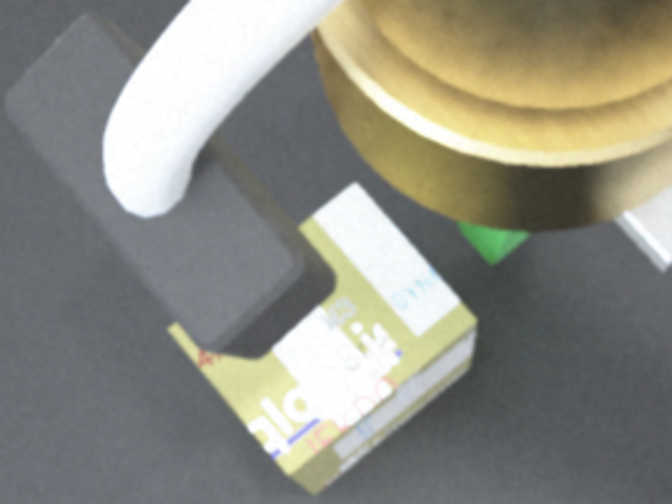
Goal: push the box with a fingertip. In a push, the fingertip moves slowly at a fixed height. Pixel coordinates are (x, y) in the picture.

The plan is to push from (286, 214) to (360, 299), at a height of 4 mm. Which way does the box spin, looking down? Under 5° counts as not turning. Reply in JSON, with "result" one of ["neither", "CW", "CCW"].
{"result": "CW"}
